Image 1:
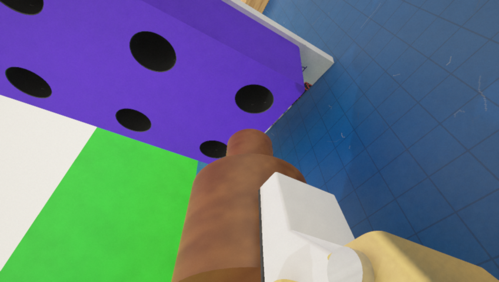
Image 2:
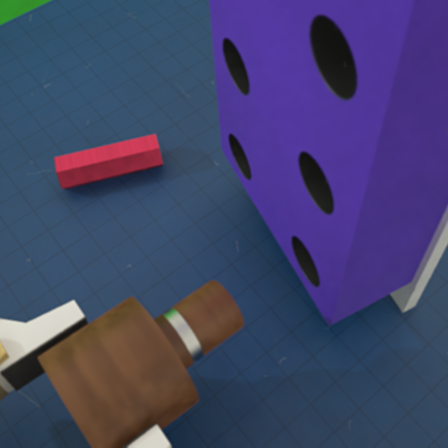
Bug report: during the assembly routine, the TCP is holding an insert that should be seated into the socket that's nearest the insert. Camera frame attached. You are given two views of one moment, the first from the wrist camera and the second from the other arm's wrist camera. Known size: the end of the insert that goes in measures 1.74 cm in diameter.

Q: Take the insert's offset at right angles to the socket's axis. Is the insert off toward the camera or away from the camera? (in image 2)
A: toward the camera
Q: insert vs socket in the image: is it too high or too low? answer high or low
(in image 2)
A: low
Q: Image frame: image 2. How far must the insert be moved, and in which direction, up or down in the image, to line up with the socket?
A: 0.9 mm up
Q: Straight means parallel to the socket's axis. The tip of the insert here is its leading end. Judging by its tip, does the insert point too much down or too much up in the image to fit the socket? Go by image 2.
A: up
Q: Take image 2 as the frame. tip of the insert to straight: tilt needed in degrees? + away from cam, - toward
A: -6.2°
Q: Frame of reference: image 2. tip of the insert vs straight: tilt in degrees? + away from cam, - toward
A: +6.2°
